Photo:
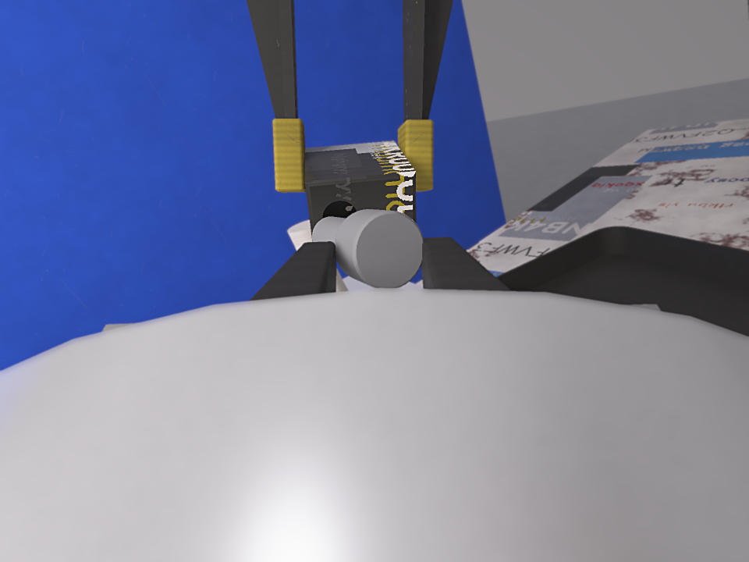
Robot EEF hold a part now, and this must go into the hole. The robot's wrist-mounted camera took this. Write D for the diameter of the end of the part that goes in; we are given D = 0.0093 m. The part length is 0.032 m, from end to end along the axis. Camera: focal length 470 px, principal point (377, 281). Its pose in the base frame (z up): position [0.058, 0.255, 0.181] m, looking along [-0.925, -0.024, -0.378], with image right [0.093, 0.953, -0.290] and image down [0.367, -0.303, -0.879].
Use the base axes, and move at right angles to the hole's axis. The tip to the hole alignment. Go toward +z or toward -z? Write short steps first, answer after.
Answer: Move to the right ≈ 3.0 mm, along [-0.03, 0.98, -0.18]
Move further from the camera ≈ 4.8 mm, along [-0.14, -0.18, -0.97]
z: 3.0 × -0.18 + 4.8 × -0.97 = -5.2 mm
So: -z

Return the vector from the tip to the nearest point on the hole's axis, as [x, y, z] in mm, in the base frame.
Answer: [-0.8, 2.1, -5.2]

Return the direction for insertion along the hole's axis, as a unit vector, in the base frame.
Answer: [-0.99, 0.00, 0.14]

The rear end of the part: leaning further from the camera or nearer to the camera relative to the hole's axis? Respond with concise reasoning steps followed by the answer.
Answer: Tip at (331, 236)
30 mm back along its center line: (385, 249)
If it were straight, that would be at (339, 304)
The difference has a component of 39.9 px nearer to the camera
At about 4.88 px/mm, that's 39.9 / 4.88 = 8.2 mm
Its rear end leans asin(8.2 / 30) = 16° that way, so its tip points further from the camera
So: nearer

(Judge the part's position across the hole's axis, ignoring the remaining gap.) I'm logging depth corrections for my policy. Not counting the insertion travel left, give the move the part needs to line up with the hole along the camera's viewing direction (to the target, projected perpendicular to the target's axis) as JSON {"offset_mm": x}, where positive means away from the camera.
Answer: {"offset_mm": 4.8}

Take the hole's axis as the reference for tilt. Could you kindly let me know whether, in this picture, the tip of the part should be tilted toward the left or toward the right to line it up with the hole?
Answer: The tip should be tilted toward the right.

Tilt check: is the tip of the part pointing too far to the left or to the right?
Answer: left

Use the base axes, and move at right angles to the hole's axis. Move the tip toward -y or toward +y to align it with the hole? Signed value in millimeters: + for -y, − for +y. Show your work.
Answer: Move to the right ≈ 3.0 mm, along [-0.03, 0.98, -0.18]
Move further from the camera ≈ 4.8 mm, along [-0.14, -0.18, -0.97]
y: 3.0 × 0.98 + 4.8 × -0.18 = 2.1 mm
So: -2.1

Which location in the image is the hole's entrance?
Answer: (340, 217)

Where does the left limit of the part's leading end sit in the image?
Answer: (312, 240)

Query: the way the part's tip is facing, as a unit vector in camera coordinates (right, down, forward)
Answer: [-0.41, -0.16, 0.90]

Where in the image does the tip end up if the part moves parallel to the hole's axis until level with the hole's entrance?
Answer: (327, 203)
